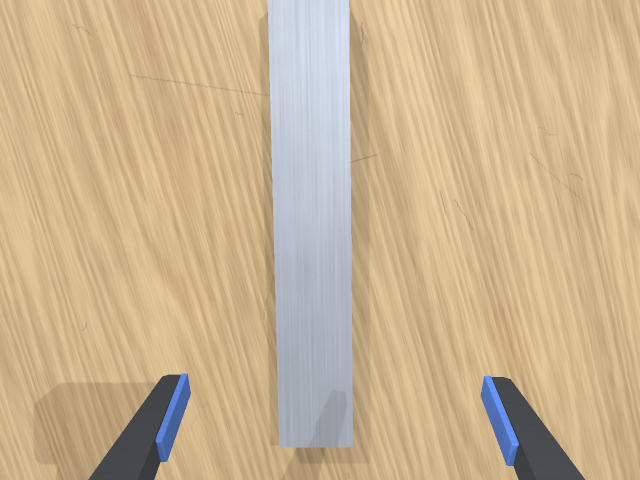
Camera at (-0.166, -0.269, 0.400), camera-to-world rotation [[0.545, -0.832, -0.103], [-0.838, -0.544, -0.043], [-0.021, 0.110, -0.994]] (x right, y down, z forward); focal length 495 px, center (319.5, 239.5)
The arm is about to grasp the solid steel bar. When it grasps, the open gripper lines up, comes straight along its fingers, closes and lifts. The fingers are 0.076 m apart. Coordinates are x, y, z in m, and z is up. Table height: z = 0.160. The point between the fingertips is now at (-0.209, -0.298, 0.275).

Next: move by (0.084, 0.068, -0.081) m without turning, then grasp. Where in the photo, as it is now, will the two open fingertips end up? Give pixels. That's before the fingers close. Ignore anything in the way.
(210, 44) and (401, 43)

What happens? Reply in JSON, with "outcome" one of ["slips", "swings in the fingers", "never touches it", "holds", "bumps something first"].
{"outcome": "never touches it"}

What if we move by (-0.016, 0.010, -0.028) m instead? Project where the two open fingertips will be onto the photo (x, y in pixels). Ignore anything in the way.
(164, 371) and (401, 373)

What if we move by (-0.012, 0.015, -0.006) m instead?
(126, 382) and (403, 384)
